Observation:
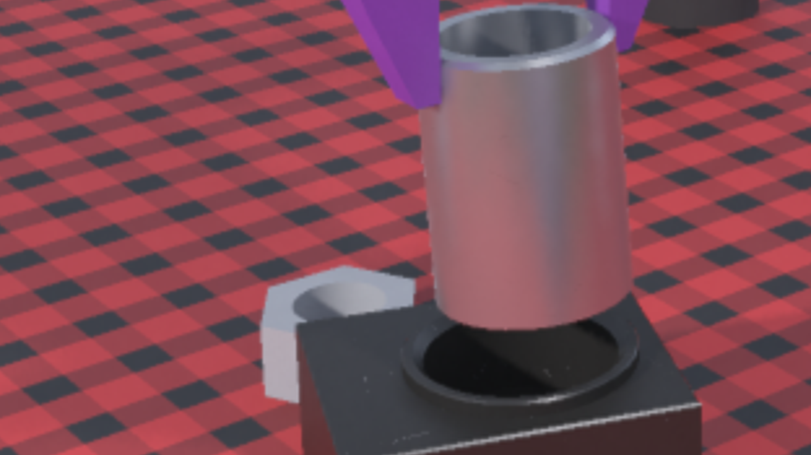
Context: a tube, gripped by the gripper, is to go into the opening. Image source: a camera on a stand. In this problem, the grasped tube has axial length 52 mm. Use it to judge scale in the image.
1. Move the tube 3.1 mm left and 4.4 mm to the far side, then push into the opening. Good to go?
No. Swing the tube's upper end 2.8 degrees right and 3.1 degrees to the near side, pivoting on its leading end. Then make that move, and push it straight in.
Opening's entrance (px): (520, 344)
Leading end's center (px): (535, 287)
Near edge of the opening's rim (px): (522, 391)
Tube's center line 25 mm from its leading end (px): (525, 166)
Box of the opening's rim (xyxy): [422, 300, 617, 392]
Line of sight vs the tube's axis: 66.9 degrees
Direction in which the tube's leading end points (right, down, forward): [0.04, 0.97, 0.24]
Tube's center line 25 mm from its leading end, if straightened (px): (531, 168)
